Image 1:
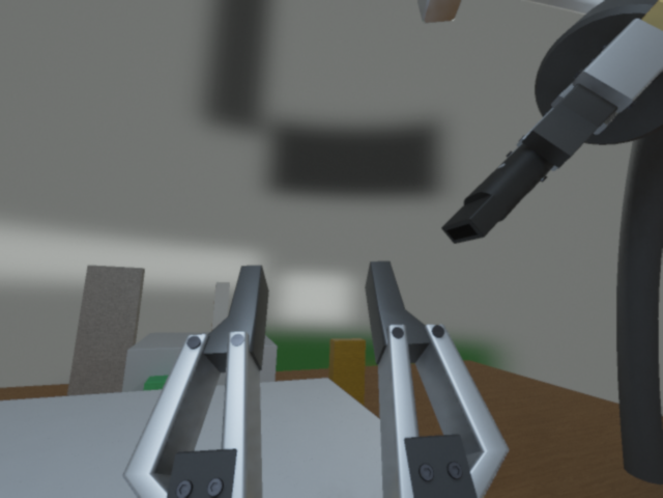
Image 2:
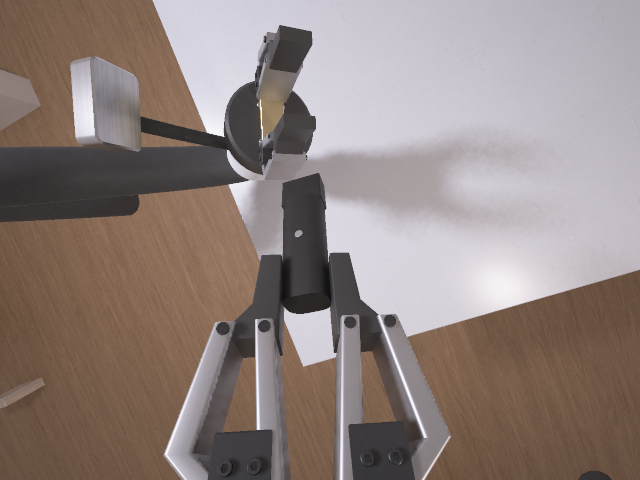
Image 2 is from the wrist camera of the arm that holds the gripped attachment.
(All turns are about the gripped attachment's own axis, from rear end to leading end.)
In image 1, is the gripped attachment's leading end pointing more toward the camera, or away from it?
toward

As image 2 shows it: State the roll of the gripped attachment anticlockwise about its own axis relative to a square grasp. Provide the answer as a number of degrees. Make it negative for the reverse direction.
19

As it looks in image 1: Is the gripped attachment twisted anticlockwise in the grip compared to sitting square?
no

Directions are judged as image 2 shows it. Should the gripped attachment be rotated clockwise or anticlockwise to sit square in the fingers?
clockwise
